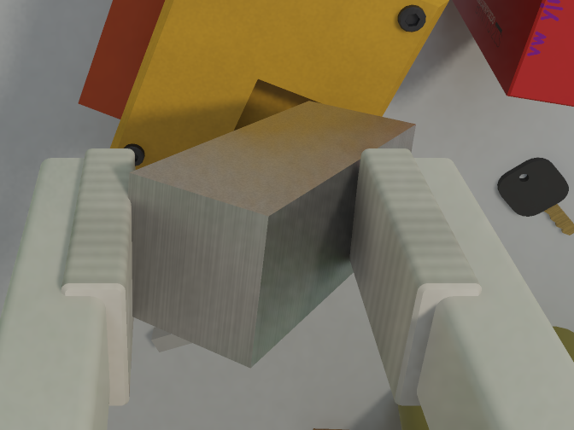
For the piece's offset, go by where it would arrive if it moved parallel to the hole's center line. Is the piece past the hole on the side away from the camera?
No
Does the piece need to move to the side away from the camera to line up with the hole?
Yes
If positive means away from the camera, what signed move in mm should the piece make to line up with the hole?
+5.2 mm
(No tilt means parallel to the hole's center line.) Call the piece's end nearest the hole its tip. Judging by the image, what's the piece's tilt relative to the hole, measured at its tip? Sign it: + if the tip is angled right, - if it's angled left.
25°
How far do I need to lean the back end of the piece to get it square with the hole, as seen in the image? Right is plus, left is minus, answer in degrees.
25°
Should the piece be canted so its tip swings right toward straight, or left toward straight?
Left
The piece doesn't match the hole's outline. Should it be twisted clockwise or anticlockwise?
clockwise
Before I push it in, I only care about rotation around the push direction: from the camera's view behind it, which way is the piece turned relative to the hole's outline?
Counterclockwise
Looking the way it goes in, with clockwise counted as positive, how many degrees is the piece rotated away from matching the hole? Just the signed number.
-20
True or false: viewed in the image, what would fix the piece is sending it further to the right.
False
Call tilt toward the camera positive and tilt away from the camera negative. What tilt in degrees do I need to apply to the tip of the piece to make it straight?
+18°
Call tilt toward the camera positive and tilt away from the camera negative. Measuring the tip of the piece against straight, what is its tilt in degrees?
-18°
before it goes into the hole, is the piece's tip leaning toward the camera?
no
